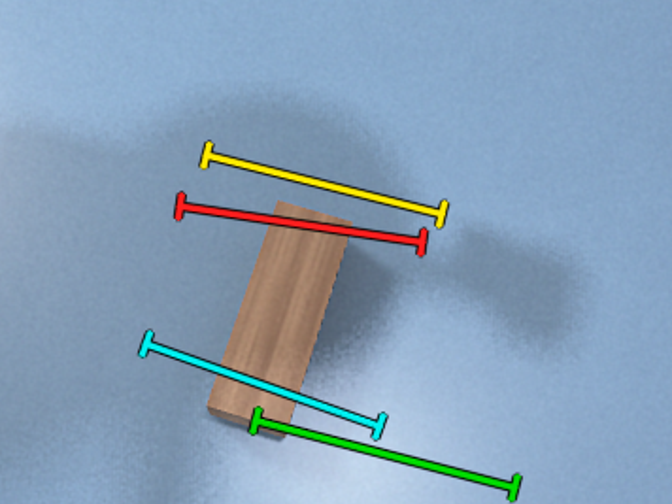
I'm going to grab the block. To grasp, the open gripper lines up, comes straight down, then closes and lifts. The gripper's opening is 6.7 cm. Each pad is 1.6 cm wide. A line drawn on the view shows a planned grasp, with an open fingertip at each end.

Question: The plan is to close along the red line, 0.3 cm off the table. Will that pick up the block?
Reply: Yes.
